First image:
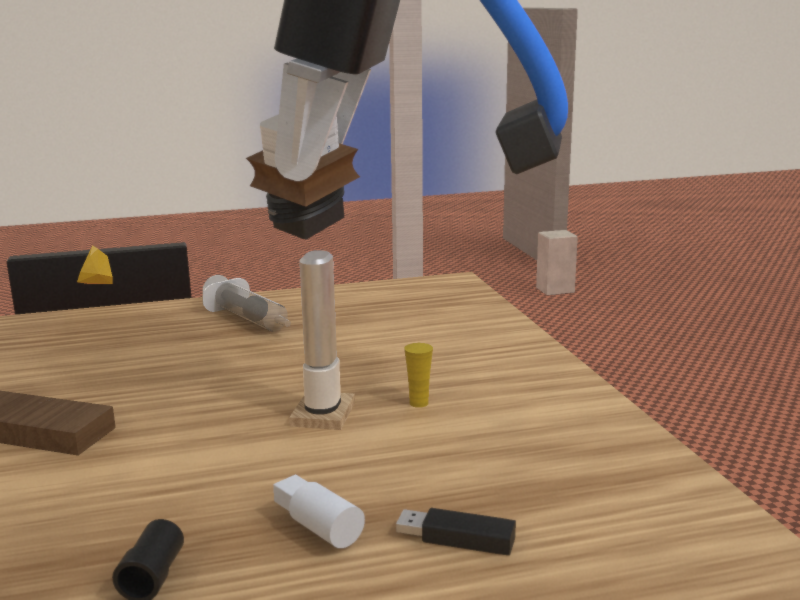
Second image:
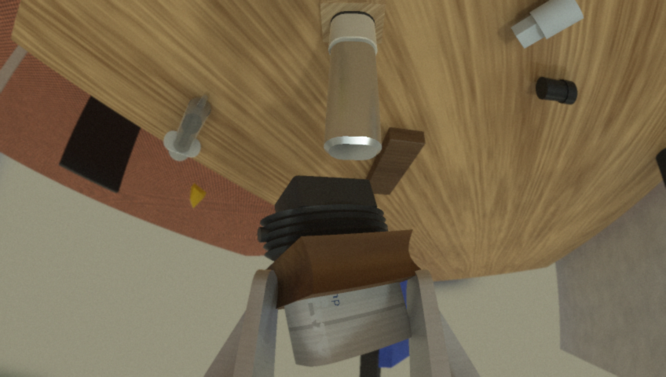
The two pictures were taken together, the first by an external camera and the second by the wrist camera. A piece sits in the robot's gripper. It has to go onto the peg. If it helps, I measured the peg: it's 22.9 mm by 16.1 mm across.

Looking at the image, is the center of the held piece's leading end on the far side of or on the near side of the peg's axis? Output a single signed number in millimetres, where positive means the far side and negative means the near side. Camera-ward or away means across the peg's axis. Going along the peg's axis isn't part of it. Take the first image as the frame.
+13
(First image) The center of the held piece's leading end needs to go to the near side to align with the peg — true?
yes
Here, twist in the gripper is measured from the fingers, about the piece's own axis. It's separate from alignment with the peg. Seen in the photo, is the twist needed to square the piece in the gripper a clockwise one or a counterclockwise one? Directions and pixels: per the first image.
It's a counterclockwise twist.
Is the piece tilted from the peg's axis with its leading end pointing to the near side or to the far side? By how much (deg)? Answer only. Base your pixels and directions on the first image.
14 degrees to the far side
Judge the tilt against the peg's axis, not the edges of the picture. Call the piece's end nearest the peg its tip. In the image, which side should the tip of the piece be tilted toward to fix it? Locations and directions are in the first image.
Left
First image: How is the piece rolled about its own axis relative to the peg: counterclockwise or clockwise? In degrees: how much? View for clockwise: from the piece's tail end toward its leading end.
29 degrees clockwise
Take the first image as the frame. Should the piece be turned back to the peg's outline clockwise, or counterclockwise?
counterclockwise
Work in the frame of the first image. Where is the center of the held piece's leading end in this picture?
x=309, y=222
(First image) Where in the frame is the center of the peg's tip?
x=316, y=255
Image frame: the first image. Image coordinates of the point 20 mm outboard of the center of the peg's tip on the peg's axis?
x=314, y=218
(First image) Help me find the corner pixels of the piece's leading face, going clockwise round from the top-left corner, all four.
x=272, y=227, x=312, y=205, x=346, y=217, x=305, y=240
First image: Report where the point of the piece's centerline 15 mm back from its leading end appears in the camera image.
x=306, y=197
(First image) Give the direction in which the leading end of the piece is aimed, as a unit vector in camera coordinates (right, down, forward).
[0.04, 0.84, 0.55]
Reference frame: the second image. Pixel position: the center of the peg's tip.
x=352, y=152
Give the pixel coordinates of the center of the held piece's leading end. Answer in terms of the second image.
x=321, y=192
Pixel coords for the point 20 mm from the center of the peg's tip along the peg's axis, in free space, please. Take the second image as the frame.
x=352, y=200
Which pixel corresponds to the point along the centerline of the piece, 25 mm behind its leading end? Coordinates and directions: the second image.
x=334, y=254
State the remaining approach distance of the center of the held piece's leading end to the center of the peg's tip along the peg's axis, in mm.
15 mm
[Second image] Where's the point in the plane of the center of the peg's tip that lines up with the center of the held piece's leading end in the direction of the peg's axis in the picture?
x=323, y=159
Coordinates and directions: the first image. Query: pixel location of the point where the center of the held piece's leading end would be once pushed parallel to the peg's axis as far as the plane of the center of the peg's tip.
x=310, y=248
